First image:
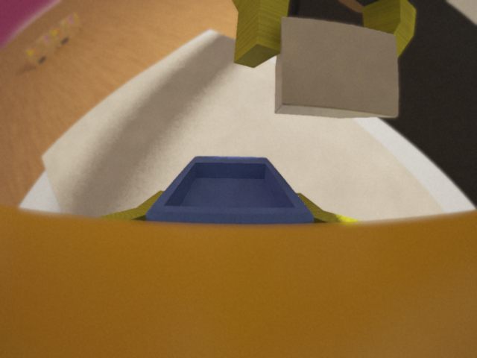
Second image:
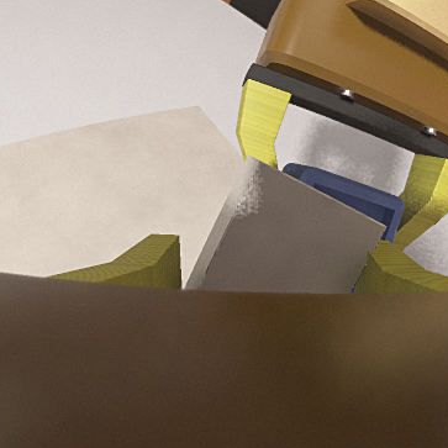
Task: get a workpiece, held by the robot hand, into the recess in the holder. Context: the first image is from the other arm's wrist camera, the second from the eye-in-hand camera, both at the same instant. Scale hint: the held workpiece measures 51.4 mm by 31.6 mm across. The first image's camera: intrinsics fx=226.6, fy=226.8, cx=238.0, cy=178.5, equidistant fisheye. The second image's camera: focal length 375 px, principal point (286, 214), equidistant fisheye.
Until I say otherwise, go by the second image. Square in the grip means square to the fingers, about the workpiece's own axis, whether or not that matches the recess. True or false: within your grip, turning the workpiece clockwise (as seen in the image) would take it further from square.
True

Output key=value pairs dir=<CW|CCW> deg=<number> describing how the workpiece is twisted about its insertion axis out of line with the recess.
dir=CW deg=9

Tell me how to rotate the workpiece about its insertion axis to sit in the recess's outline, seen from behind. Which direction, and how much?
Counterclockwise, 9 degrees

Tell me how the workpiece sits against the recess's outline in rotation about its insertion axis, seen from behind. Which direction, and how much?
Clockwise, 9 degrees

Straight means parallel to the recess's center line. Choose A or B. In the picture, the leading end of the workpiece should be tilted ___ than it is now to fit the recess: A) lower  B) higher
A

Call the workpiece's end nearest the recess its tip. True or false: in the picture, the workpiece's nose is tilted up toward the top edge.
True

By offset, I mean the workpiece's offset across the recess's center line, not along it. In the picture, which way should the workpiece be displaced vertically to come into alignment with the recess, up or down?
Down

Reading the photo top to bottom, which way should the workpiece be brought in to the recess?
Toward the bottom

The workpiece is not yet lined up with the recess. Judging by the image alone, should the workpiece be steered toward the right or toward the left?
Toward the right

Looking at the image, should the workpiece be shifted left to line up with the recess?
No
